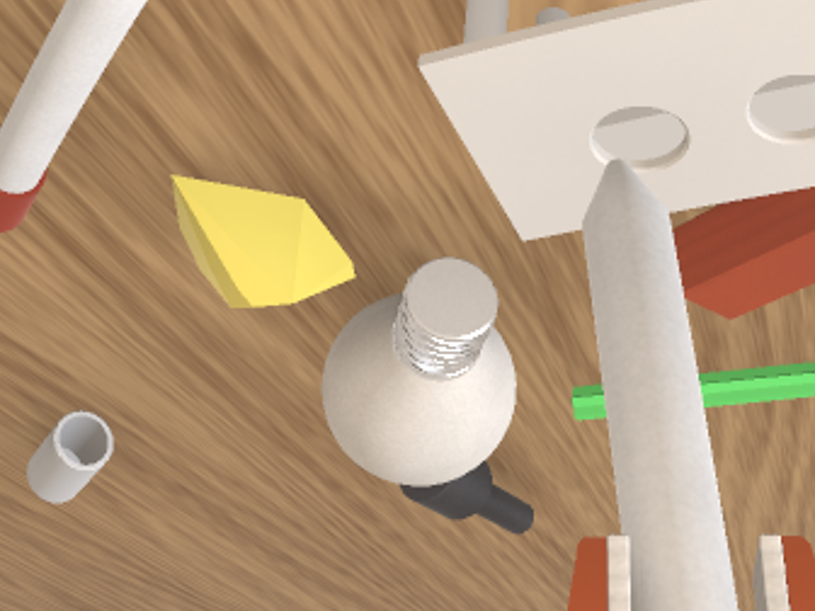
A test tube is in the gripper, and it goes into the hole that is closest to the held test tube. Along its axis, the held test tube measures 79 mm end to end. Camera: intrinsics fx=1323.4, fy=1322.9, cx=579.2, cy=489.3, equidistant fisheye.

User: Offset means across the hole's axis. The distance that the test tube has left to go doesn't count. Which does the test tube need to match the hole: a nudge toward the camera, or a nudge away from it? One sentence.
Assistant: It needs a nudge toward the camera.
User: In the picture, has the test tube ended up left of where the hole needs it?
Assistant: Yes
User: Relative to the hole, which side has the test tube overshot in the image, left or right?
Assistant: Left
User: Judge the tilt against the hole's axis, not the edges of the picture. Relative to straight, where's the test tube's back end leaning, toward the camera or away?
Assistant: It's leaning toward the camera.
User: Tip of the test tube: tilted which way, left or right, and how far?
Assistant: 6° to the left
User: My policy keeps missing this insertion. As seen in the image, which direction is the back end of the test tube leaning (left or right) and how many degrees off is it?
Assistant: Right, 6 degrees
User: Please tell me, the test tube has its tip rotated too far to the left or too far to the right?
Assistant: Too far to the left.
